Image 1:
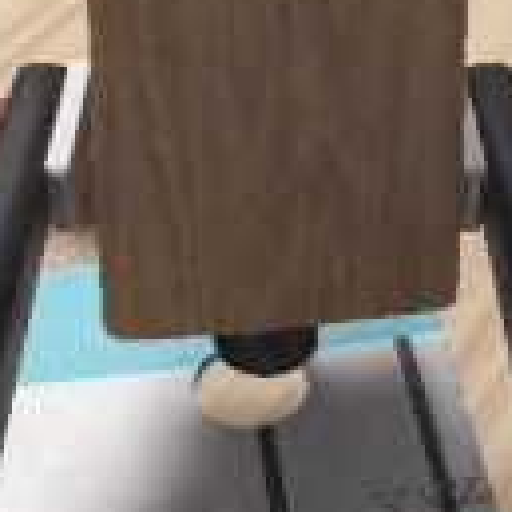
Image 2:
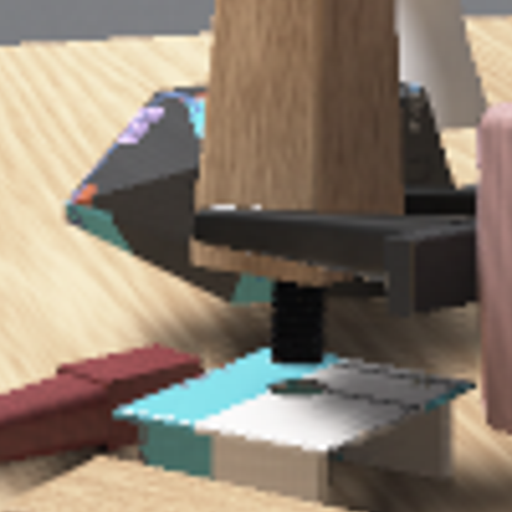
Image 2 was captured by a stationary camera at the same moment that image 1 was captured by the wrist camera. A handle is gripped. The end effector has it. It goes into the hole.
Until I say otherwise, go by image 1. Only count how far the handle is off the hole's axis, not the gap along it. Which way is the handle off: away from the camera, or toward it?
away
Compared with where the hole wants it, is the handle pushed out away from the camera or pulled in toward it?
Pushed out
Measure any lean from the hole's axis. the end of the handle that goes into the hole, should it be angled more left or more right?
right
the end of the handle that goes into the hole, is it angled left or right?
left
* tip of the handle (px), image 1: (265, 339)
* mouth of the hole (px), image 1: (250, 383)
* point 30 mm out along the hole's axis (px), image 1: (216, 149)
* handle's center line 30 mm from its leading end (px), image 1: (262, 92)
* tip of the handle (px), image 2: (296, 360)
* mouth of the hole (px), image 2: (298, 387)
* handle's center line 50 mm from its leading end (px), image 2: (304, 77)
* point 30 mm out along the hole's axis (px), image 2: (294, 221)
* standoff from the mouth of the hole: 4 mm
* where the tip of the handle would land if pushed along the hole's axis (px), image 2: (297, 383)
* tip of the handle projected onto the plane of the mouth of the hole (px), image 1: (268, 367)
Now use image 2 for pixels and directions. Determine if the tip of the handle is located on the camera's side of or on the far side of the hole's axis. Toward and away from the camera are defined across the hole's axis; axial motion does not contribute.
far side
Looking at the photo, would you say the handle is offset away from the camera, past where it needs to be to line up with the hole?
Yes
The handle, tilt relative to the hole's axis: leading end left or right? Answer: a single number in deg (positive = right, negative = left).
-3
